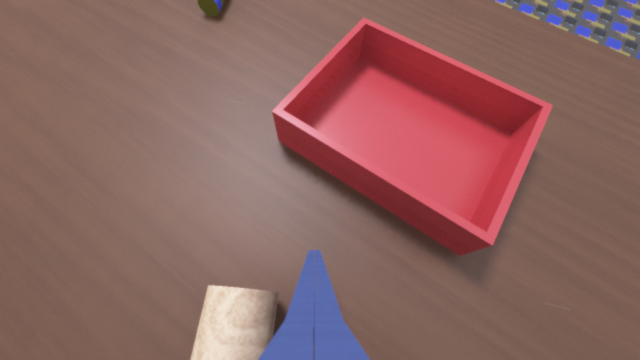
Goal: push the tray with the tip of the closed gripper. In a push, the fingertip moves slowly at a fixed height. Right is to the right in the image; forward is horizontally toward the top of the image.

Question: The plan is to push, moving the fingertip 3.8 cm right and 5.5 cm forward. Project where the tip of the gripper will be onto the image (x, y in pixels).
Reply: [386, 153]

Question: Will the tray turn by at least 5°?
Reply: No

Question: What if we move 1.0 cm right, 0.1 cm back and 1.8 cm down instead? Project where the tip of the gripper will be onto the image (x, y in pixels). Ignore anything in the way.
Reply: [335, 267]

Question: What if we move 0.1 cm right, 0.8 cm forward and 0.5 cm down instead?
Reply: [316, 243]

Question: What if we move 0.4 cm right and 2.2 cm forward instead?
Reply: [323, 213]

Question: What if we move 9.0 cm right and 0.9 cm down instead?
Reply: [501, 263]
